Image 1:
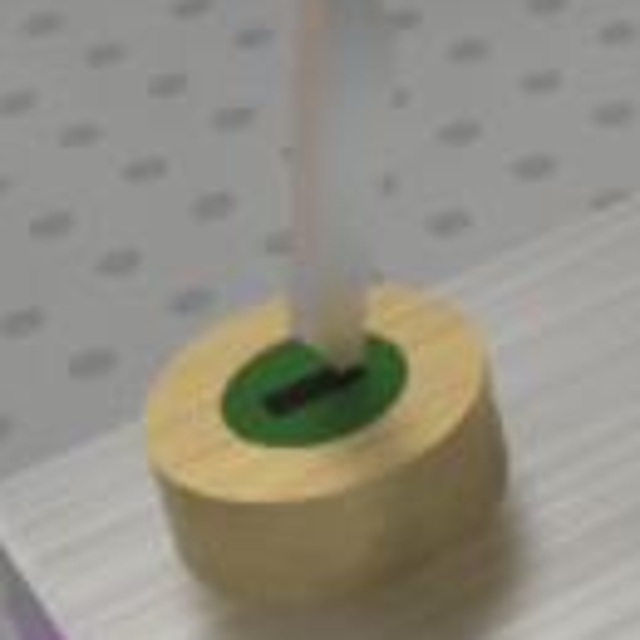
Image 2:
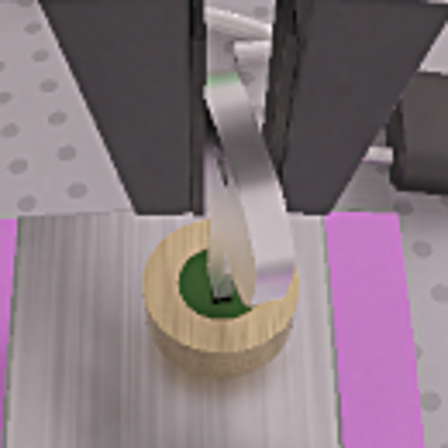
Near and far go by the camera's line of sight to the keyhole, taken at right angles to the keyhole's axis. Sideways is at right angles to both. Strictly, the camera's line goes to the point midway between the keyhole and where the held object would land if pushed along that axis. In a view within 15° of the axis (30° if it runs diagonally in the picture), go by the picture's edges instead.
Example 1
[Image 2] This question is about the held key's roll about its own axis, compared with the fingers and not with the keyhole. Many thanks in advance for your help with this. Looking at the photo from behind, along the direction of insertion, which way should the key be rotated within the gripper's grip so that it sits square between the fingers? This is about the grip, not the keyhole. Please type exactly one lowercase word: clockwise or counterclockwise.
clockwise

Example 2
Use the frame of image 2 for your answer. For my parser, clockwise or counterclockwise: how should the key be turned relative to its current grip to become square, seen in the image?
clockwise

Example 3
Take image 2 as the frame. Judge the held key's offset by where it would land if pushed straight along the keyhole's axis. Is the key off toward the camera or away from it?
toward

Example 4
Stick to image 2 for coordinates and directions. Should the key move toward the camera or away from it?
away

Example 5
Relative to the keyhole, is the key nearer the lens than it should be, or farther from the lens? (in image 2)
Nearer

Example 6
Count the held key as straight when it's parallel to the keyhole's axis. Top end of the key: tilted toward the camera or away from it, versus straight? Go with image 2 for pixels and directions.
Toward

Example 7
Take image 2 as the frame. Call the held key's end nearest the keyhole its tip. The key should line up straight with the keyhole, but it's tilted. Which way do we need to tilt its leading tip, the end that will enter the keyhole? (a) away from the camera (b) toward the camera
b

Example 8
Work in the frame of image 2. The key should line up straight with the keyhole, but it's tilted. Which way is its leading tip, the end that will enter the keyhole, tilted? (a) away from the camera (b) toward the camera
a

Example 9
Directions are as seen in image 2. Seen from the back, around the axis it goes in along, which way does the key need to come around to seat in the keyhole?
Clockwise
